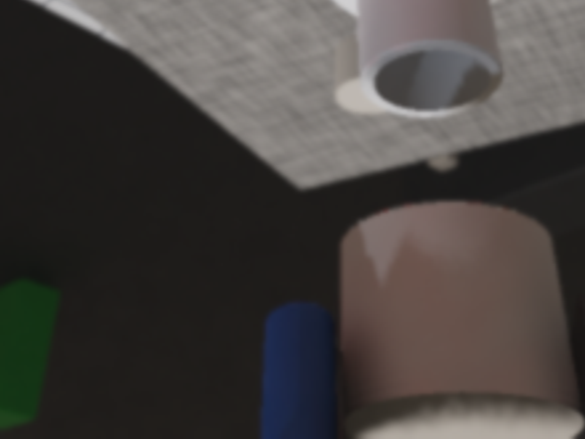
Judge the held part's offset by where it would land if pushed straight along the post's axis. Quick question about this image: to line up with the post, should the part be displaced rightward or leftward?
It should be displaced rightward.
